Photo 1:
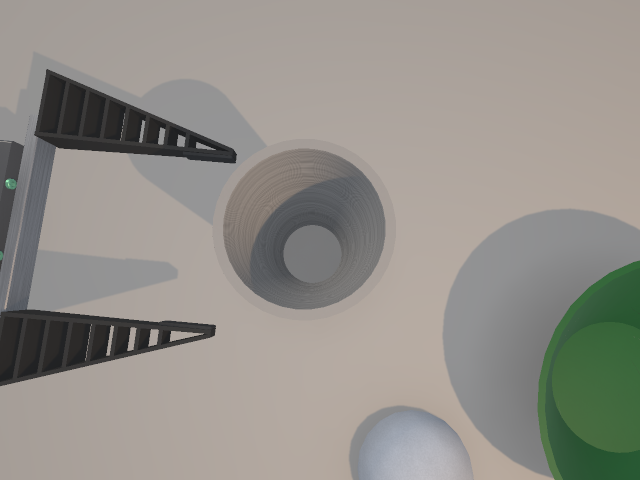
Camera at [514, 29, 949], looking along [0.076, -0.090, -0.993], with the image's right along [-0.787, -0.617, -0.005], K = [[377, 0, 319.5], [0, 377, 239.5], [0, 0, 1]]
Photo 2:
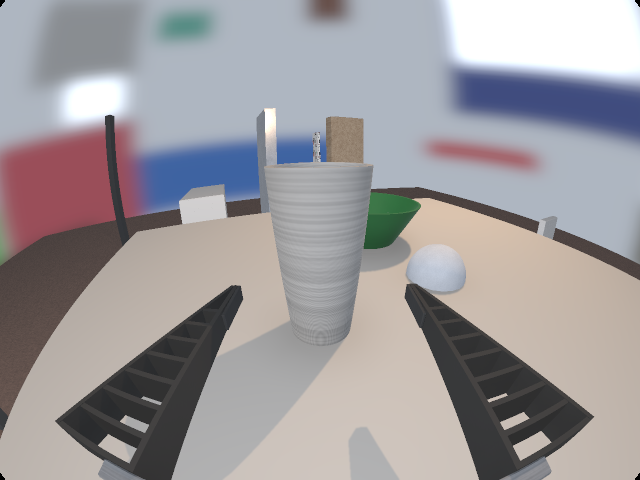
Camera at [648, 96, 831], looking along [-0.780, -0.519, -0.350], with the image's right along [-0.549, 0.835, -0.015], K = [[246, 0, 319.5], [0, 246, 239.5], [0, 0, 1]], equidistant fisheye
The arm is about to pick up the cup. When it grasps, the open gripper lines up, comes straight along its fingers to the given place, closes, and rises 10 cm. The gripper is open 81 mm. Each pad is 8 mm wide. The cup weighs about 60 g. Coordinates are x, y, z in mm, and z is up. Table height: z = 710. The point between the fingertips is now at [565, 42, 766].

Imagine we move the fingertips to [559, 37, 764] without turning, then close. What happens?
The fingers miss it, and close on air.

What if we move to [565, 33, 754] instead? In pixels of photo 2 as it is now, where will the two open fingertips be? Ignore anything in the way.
[235, 306] and [385, 306]

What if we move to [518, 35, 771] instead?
[289, 250] and [413, 248]

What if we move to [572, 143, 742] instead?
[433, 425] and [564, 375]

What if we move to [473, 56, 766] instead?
[351, 241] and [449, 240]
